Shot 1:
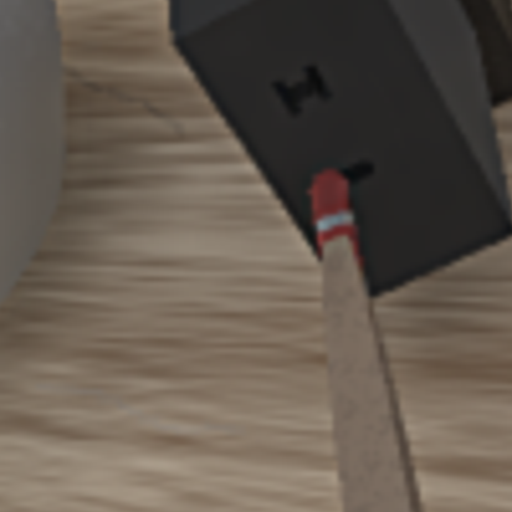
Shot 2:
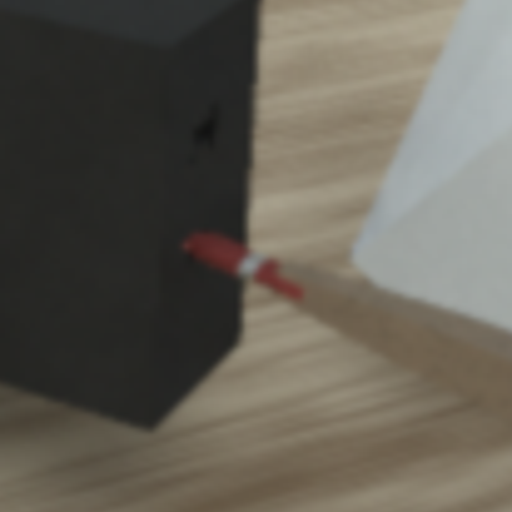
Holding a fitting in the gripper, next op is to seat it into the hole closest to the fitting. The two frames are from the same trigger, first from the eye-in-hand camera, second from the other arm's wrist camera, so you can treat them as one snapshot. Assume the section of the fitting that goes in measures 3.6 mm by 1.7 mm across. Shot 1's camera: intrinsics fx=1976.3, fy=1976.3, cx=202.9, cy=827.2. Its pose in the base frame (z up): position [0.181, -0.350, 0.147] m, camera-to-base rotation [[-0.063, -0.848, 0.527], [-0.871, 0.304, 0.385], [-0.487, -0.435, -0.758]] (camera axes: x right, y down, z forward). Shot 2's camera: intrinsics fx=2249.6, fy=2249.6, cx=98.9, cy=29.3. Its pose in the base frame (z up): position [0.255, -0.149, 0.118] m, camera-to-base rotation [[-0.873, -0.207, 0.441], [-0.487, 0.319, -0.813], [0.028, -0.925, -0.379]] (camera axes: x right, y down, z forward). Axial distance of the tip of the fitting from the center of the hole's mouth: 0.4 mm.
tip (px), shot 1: [326, 175]
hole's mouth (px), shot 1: [354, 173]
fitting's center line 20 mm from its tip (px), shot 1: [355, 344]
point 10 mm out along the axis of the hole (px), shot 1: [366, 246]
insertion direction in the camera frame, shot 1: [-0.06, -0.85, 0.53]
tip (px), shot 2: [191, 240]
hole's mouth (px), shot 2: [198, 244]
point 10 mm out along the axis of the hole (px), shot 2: [301, 273]
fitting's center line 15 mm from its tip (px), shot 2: [345, 304]
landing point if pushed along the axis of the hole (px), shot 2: [188, 239]
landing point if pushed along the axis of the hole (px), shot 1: [326, 172]
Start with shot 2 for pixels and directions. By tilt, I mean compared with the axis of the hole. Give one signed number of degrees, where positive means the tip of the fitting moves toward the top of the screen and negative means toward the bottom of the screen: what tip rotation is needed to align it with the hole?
-7
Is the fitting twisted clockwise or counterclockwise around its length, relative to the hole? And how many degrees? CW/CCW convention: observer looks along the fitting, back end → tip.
Can't tell exactly from this view: probably between 17° clockwise and 15° counterclockwise. A closer look or another angle would help.
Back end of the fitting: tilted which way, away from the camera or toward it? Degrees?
Away from the camera, 2°
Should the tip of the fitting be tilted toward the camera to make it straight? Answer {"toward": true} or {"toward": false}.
{"toward": false}
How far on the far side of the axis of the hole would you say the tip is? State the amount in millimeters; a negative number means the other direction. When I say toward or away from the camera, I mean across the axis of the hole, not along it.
-2.7
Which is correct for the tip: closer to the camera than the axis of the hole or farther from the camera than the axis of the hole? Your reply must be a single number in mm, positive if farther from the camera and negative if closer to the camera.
-2.7
